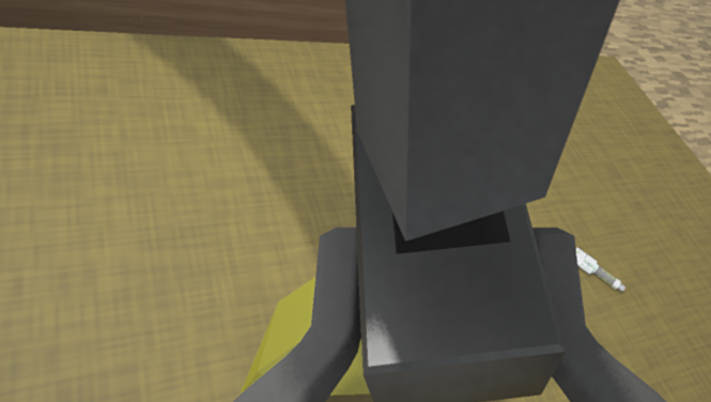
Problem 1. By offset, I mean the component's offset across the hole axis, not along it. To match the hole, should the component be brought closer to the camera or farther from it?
Farther
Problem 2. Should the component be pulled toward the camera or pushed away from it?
pushed
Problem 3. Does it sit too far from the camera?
No.
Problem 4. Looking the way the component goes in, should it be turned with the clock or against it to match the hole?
With it
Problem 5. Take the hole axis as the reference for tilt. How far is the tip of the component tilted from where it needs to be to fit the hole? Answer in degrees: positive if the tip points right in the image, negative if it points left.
-3.7°
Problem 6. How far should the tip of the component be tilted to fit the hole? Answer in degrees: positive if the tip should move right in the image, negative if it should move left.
+3.7°
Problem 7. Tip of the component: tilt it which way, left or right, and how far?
3.7° to the right
